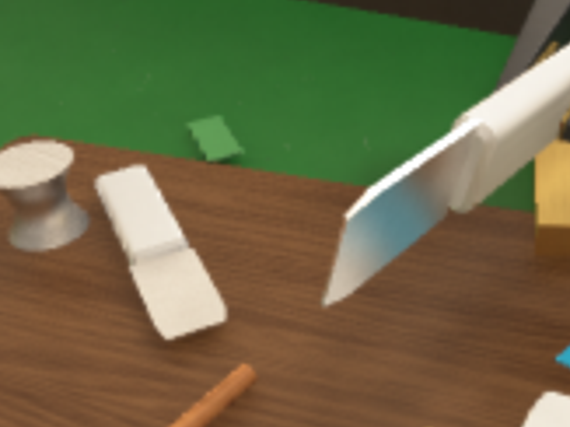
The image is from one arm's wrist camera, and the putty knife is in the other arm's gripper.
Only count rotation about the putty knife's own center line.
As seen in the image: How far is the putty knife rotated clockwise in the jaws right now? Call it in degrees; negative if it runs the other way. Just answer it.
9.2
